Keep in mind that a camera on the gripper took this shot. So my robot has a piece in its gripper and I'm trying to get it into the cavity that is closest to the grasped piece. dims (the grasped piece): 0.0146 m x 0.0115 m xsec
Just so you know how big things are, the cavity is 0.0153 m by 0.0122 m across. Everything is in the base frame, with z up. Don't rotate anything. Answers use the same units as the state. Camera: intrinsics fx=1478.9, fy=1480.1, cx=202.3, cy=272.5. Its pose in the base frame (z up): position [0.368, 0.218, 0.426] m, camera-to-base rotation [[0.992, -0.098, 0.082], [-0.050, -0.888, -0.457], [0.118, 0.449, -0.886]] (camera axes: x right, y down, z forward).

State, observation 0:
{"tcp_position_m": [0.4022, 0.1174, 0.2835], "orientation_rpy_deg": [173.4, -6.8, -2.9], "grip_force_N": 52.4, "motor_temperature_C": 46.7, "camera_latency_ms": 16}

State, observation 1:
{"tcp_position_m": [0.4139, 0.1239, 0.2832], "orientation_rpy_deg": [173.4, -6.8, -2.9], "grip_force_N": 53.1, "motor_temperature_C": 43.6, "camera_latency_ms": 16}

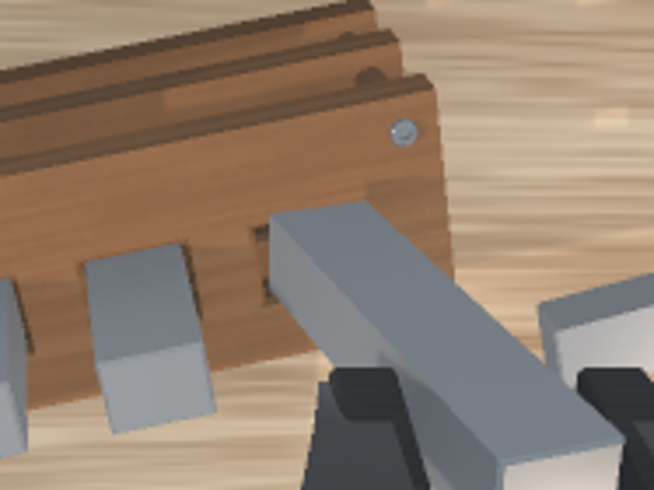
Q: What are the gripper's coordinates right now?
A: [0.4139, 0.1239, 0.2832]
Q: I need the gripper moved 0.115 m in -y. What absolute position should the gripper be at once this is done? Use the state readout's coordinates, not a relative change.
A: [0.4139, 0.0089, 0.2832]
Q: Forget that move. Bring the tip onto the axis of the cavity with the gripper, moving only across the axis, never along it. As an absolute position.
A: [0.4146, 0.1173, 0.2832]
